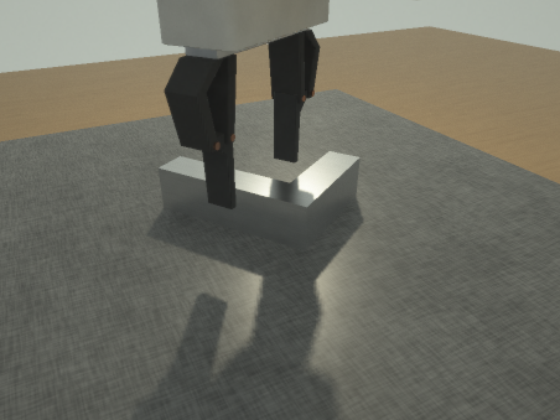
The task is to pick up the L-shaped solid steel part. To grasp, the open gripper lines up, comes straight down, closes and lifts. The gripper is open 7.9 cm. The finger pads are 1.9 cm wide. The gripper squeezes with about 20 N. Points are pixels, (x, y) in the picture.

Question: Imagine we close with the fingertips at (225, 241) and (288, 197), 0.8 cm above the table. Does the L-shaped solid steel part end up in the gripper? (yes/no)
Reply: yes
